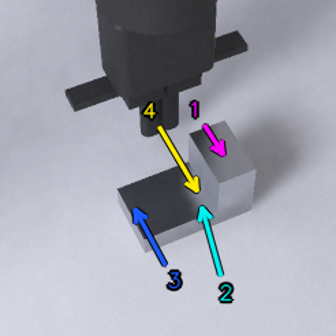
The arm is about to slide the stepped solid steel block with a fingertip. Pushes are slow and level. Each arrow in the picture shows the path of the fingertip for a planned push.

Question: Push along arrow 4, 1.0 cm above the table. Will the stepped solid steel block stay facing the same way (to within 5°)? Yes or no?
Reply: Yes
